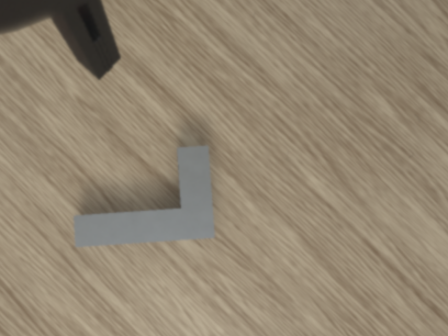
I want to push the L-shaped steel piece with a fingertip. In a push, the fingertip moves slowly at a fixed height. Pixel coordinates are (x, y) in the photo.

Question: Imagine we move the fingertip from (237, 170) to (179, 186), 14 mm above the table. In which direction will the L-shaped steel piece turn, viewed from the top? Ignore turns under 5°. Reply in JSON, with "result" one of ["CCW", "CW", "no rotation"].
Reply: {"result": "CCW"}
